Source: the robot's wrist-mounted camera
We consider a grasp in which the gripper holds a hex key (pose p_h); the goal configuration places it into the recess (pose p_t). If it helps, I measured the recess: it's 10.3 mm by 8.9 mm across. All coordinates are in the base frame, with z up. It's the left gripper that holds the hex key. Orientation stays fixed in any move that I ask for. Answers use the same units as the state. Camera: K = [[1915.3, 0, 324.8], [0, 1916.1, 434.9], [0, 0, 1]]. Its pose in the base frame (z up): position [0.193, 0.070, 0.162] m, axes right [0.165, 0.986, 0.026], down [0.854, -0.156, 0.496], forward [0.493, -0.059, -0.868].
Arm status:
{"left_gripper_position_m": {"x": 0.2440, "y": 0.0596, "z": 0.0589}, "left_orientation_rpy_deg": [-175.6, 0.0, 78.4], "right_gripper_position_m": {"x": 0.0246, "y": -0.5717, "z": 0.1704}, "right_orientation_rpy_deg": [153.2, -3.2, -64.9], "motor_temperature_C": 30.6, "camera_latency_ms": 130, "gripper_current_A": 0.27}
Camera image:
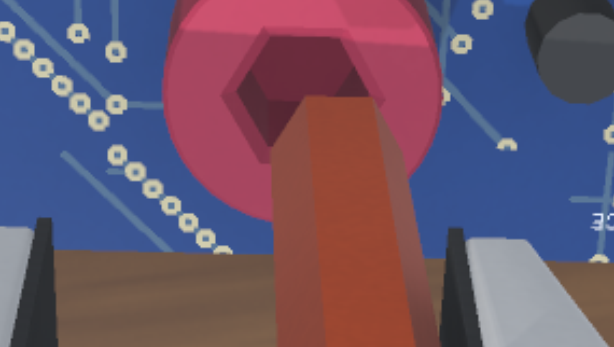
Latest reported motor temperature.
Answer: 30.6 C
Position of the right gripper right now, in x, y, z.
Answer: {"x": 0.0246, "y": -0.5717, "z": 0.1704}
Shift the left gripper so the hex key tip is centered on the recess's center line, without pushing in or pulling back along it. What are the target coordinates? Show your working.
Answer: Now at {"x": 0.2440, "y": 0.0596, "z": 0.0589}
Move by {"x": -0.0013, "y": -0.0021, "z": 0.0000}
x: 0.2440 - 0.0013 = 0.2427
y: 0.0596 - 0.0021 = 0.0575
z: 0.0589 + 0.0000 = 0.0589
So: {"x": 0.2427, "y": 0.0575, "z": 0.0589}
